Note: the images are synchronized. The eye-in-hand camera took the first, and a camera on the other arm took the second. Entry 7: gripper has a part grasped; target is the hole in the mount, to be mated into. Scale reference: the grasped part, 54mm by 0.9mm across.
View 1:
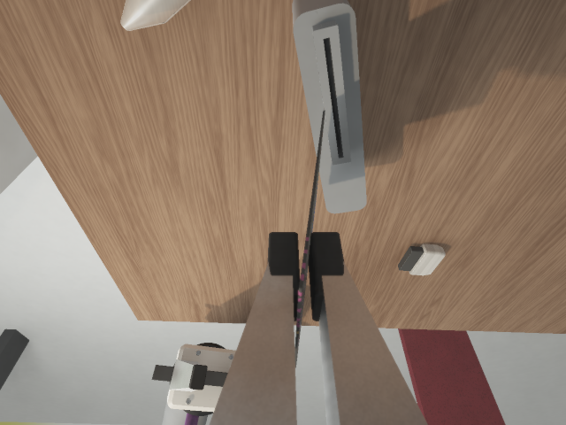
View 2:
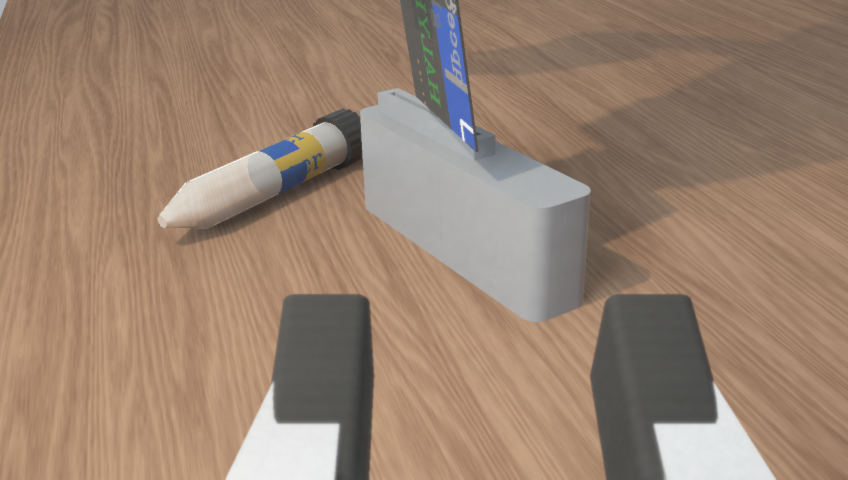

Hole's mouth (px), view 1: x=334, y=106
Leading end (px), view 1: x=319, y=162
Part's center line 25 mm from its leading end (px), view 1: x=314, y=196
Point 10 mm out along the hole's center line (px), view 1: x=337, y=117
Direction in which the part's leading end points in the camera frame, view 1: [0.16, -0.71, 0.69]
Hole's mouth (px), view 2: x=432, y=112
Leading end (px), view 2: x=445, y=122
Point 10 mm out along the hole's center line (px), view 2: x=432, y=85
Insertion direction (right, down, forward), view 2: [0.02, 0.89, 0.46]
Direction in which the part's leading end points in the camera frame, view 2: [0.15, 0.85, 0.51]
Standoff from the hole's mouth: 5.7 mm
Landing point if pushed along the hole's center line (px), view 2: x=445, y=138
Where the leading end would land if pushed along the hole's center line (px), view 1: x=318, y=155
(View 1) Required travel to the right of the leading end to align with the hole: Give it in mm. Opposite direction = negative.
11.1
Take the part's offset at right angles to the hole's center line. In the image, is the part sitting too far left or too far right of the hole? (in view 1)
Left
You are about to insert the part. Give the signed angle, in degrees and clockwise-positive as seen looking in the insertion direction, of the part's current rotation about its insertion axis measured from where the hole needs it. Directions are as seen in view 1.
+13°
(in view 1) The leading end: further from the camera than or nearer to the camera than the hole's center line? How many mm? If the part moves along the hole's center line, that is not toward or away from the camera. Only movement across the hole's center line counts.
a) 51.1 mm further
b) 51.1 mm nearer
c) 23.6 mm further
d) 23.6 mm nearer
c
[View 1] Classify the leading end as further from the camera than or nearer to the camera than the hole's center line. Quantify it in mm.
23.6 mm further
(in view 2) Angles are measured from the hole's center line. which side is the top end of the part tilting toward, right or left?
left
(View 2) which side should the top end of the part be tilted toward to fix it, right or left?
right
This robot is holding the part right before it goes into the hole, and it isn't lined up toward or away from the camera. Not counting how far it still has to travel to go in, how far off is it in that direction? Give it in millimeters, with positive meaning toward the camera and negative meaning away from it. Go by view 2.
+25.8 mm
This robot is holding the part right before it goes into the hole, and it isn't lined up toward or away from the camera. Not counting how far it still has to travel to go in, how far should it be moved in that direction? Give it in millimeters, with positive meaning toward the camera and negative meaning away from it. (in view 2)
-25.8 mm
